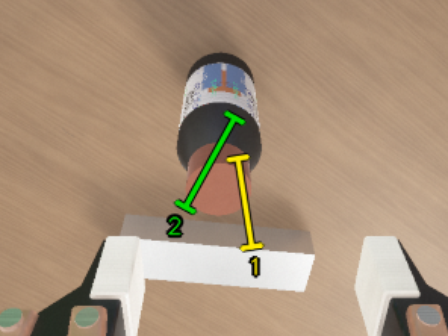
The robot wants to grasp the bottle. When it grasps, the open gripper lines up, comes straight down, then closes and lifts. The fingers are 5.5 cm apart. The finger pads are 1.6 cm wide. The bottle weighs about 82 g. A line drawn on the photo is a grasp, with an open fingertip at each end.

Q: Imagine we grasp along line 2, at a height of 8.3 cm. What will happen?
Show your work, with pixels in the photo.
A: Open fingertips: [185, 207] and [234, 117]
Way in: clear.
The fingers overlap it by 2.0 cm from their tips.
Width at the pads: 2.9 cm
Once gripped, the pads press on it about 15° from head-on.
Weight: about 82 g
Center of mass: [219, 121], 0.4 cm horizontally from the middle of where it's gripped
The pads can hold that.
Answer: It's held firmly, and lifts cleanly.
